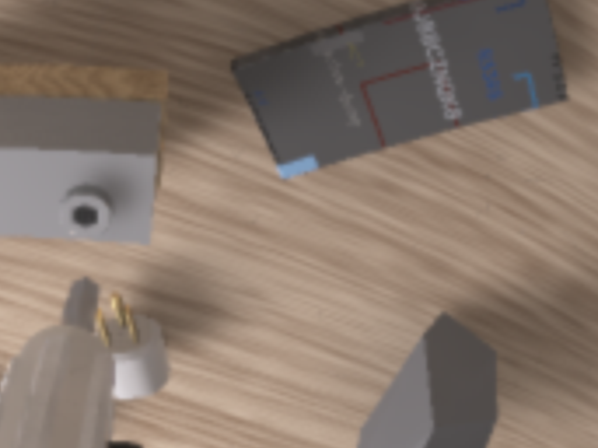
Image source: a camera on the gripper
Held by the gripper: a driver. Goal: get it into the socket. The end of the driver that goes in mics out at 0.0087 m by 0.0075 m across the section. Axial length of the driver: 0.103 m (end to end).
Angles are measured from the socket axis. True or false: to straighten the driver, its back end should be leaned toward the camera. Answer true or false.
false
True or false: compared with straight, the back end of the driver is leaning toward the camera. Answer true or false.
true
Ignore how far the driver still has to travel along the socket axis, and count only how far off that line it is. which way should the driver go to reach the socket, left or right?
left
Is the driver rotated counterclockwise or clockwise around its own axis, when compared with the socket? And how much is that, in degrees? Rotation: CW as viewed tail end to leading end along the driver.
Can't tell exactly from this view: probably between 29° clockwise and 8° counterclockwise. A closer look or another angle would help.
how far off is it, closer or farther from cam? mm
closer, 6.5 mm
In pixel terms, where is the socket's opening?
(85, 216)
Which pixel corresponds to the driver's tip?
(85, 290)
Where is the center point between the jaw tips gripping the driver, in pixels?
(42, 446)
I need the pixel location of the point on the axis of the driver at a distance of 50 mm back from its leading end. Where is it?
(64, 379)
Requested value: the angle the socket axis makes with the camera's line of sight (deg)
35°
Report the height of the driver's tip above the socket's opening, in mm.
44.5 mm
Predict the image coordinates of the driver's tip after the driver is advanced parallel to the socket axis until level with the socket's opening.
(101, 202)
